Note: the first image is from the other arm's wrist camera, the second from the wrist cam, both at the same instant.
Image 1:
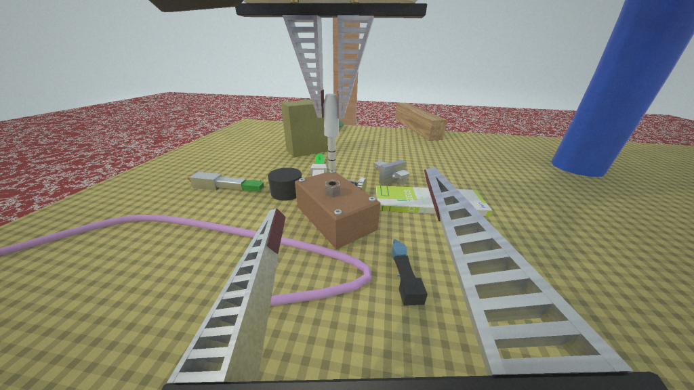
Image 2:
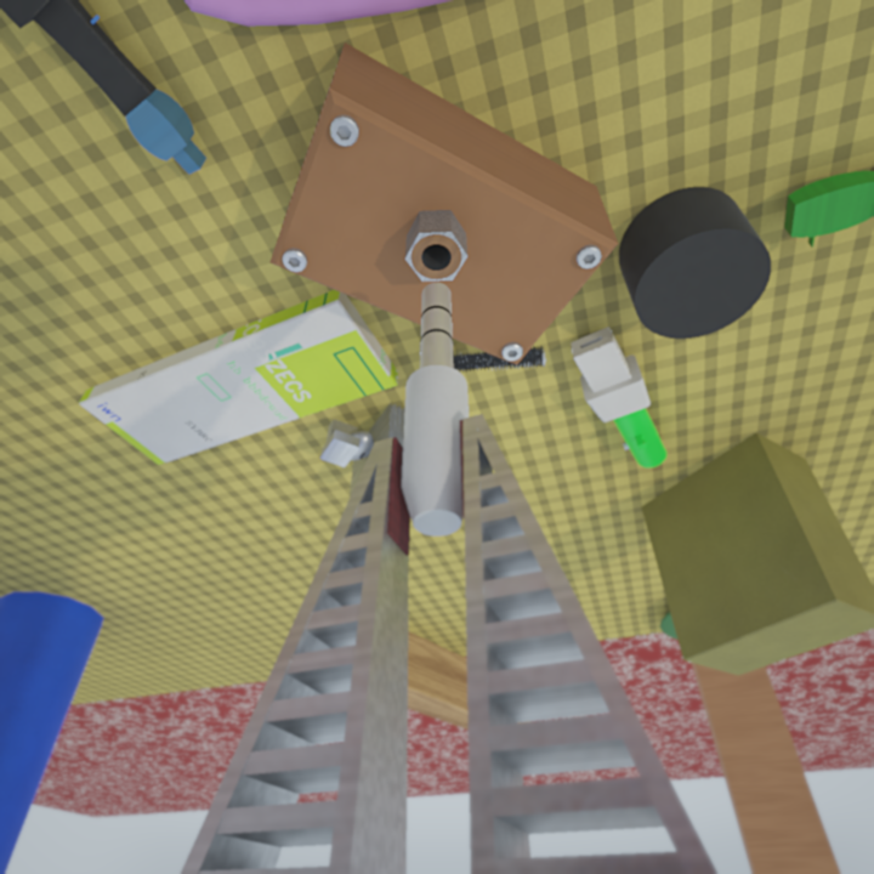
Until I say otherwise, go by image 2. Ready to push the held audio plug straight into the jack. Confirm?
Yes. It's lined up and straight, so slide it straight in.
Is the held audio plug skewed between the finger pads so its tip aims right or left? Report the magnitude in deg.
0°
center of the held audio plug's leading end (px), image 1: [332, 169]
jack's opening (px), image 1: [332, 183]
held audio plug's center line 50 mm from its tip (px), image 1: [331, 108]
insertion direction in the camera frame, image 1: [-0.02, 0.86, 0.52]
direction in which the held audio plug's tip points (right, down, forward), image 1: [-0.02, 0.86, 0.52]
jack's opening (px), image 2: [436, 257]
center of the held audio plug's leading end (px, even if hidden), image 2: [436, 292]
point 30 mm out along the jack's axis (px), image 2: [436, 339]
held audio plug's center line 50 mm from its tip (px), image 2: [437, 473]
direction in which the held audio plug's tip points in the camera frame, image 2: [0.00, -0.76, 0.65]
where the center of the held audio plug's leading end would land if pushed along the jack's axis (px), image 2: [436, 257]
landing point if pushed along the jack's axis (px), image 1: [332, 183]
